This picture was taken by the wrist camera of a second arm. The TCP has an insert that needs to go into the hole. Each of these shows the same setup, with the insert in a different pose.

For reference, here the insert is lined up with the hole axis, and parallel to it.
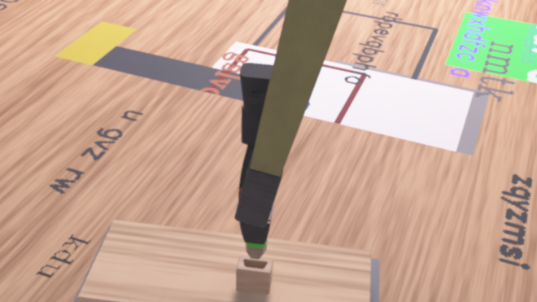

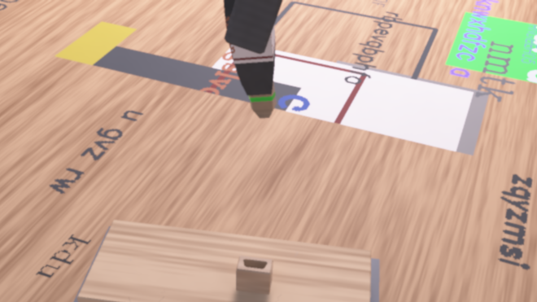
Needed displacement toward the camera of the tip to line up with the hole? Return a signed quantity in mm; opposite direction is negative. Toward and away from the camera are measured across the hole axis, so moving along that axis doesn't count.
-1.0
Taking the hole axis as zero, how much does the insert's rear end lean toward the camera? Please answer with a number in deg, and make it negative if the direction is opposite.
4.7
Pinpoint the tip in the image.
(264, 116)
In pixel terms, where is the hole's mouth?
(254, 264)

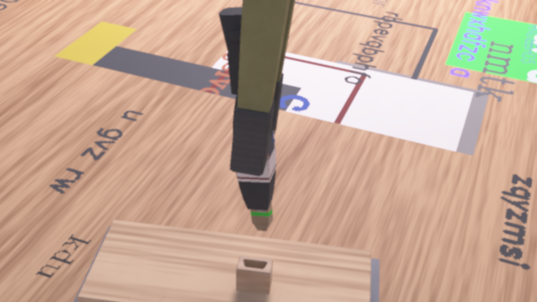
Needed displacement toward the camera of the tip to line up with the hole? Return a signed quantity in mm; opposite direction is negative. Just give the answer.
0.4
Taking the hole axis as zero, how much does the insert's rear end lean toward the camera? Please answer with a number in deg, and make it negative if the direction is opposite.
-9.3
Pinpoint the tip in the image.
(262, 229)
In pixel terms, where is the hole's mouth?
(254, 264)

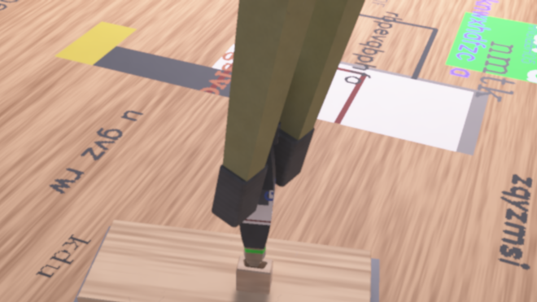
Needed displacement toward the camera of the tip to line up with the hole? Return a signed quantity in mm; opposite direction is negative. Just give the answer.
-2.3
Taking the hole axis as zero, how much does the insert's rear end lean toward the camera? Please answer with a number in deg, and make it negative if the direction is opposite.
-6.3
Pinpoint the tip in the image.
(253, 265)
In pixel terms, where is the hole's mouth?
(254, 264)

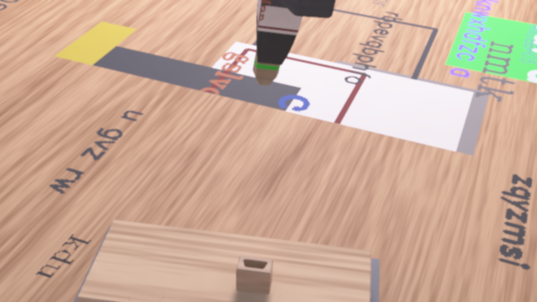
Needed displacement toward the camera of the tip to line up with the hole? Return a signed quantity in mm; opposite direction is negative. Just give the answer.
4.4
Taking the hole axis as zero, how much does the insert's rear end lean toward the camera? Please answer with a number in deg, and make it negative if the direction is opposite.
10.8
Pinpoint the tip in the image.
(263, 83)
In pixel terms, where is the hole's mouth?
(254, 264)

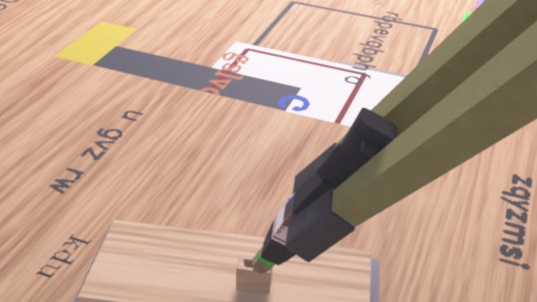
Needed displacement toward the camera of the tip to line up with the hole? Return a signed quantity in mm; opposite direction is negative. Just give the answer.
-4.7
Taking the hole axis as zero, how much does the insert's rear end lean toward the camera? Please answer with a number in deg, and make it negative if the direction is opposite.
4.6
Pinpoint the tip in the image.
(257, 271)
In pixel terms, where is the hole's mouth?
(254, 264)
